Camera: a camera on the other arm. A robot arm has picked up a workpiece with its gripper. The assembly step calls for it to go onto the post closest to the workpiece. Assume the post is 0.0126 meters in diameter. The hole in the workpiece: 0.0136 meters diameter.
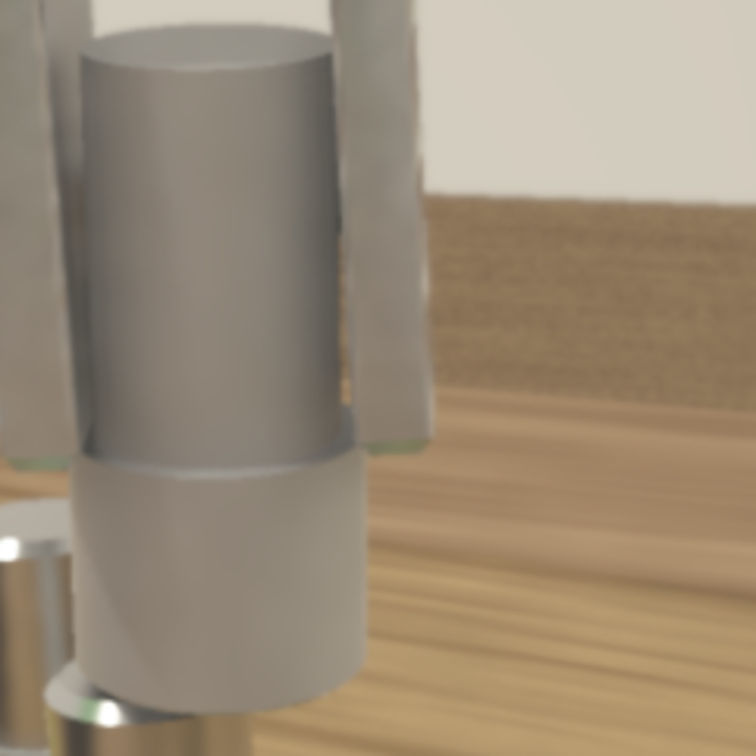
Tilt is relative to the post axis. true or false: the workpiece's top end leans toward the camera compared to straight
true
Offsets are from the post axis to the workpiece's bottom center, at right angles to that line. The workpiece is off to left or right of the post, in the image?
Right
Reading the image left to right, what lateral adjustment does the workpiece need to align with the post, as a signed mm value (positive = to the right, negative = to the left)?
-4.7 mm
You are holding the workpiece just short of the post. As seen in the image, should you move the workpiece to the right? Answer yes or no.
No
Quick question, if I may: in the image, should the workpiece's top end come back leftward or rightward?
It should come back 3° leftward.
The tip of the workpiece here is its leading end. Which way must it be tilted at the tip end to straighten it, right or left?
right
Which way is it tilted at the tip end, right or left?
left
